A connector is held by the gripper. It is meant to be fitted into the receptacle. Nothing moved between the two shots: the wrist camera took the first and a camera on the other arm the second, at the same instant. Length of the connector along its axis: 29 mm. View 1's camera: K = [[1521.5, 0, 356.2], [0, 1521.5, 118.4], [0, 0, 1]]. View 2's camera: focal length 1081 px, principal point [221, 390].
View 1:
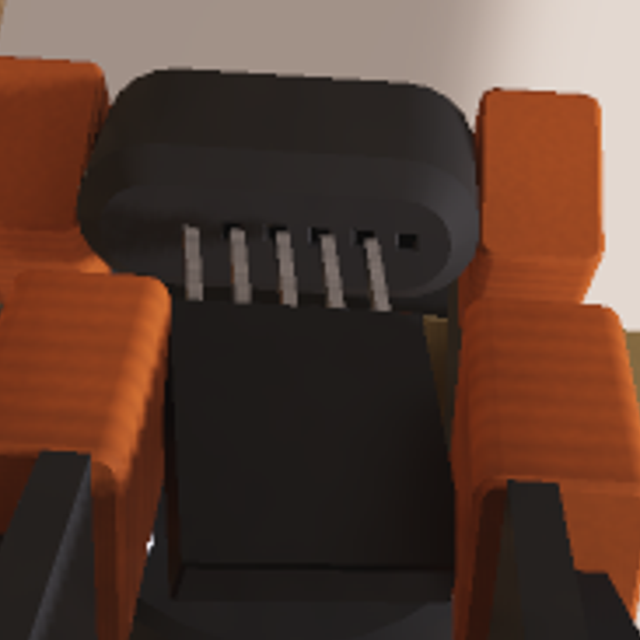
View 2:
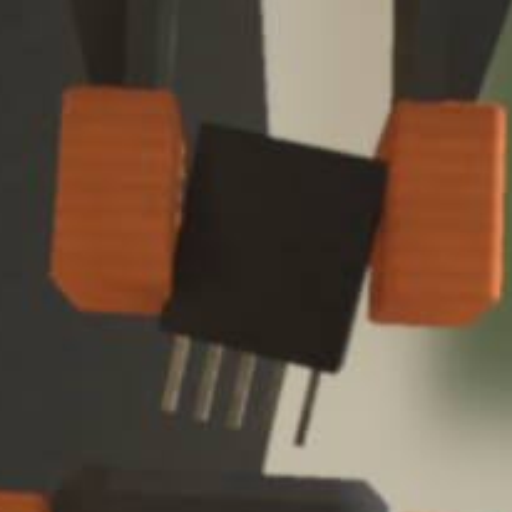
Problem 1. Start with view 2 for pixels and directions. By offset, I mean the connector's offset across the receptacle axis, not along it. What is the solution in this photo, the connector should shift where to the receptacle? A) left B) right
B

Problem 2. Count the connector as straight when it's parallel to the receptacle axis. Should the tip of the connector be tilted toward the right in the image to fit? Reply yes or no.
yes

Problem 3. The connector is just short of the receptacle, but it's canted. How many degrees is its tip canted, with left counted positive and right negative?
+10°

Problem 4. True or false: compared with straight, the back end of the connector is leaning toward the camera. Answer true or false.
true

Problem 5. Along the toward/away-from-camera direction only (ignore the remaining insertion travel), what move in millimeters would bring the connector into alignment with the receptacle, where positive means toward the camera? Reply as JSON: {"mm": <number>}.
{"mm": 2.7}

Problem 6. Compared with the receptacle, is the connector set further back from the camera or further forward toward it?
Further back
